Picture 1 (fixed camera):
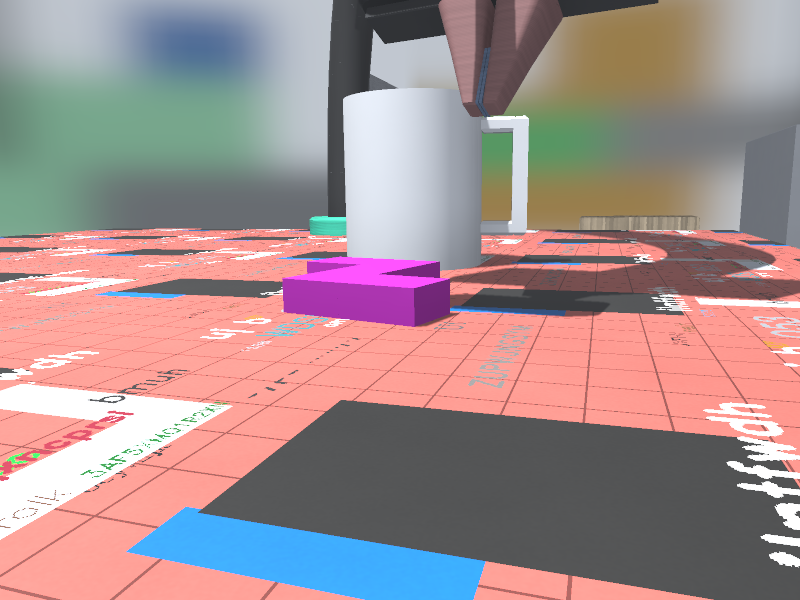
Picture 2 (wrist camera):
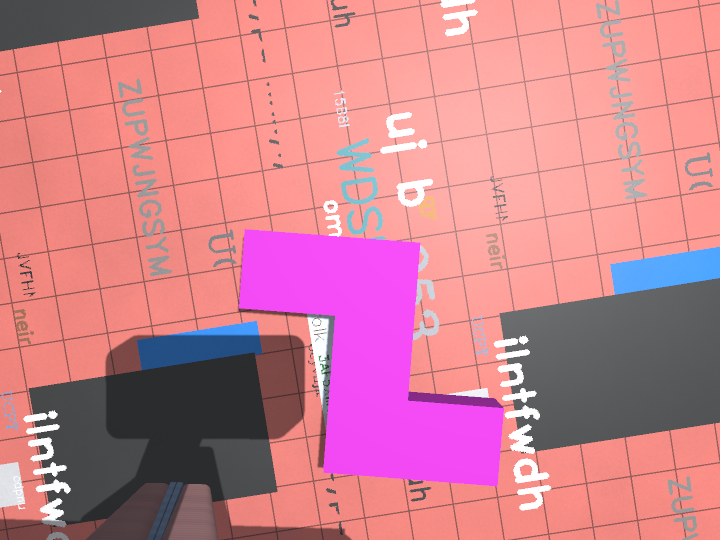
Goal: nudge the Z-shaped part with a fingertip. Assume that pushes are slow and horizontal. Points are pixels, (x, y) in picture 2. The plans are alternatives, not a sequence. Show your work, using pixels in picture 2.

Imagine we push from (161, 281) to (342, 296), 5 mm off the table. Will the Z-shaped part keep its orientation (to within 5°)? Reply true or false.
Center of mass: (371, 354)
Looking along the push, its line passes 19 mm left of the center of mass.
Pushing on the left turns it clockwise.
Answer: false

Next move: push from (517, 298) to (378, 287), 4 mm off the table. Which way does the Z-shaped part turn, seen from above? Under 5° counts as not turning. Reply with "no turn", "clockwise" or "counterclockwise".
Center of mass: (371, 354)
Looking along the push, its line passes 23 mm right of the center of mass.
Pushing on the right turns it counterclockwise.
Answer: counterclockwise

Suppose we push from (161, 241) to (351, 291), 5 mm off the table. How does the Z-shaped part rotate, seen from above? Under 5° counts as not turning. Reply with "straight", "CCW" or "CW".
Center of mass: (371, 354)
Looking along the push, its line passes 19 mm left of the center of mass.
Pushing on the left turns it clockwise.
Answer: CW

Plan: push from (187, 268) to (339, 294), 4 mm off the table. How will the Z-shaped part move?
Center of mass: (371, 354)
Looking along the push, its line passes 18 mm left of the center of mass.
Pushing on the left turns it clockwise.
Answer: It slides, and turns clockwise by about 15° (seen from above).

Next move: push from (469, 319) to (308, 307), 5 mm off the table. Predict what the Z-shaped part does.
Center of mass: (371, 354)
Looking along the push, its line passes 14 mm right of the center of mass.
Pushing on the right turns it counterclockwise.
Answer: It slides, and turns counterclockwise by about 25° (seen from above).

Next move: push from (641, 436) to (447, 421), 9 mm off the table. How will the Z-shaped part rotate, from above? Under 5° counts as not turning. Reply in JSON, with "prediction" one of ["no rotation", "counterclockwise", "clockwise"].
Center of mass: (371, 354)
Looking along the push, its line passes 20 mm left of the center of mass.
Pushing on the left turns it clockwise.
Answer: {"prediction": "clockwise"}

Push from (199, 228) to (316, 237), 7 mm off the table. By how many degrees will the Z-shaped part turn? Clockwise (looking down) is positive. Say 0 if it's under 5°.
Center of mass: (371, 354)
Looking along the push, its line passes 38 mm left of the center of mass.
Pushing on the left turns it clockwise.
Answer: 19
